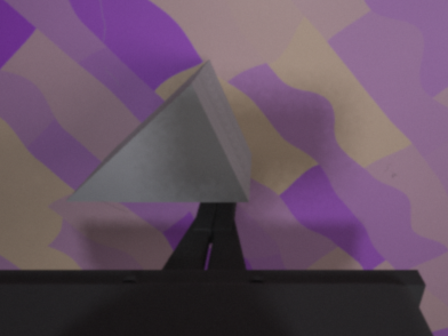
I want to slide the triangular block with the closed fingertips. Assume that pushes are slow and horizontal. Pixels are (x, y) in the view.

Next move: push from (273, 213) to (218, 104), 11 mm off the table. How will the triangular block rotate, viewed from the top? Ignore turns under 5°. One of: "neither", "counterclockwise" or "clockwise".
counterclockwise
